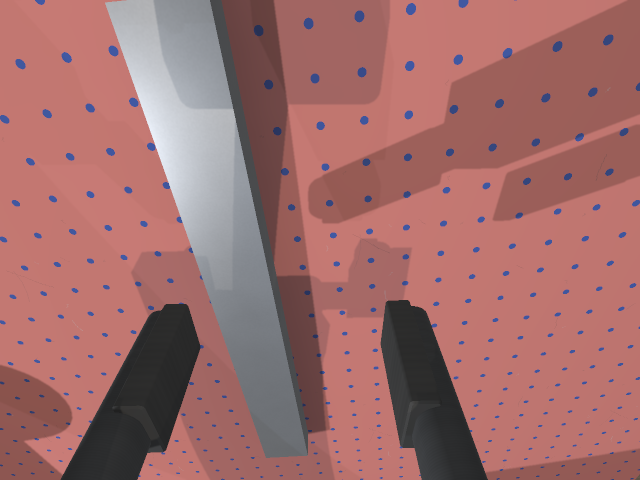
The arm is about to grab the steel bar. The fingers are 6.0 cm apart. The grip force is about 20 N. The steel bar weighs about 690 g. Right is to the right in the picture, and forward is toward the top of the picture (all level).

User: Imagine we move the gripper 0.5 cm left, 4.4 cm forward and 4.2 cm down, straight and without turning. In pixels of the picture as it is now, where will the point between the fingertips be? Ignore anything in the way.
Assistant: (274, 146)

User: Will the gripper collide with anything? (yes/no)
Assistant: yes

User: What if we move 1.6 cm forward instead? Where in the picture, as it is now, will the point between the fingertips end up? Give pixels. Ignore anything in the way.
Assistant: (286, 287)

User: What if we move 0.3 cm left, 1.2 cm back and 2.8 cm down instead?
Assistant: (287, 293)
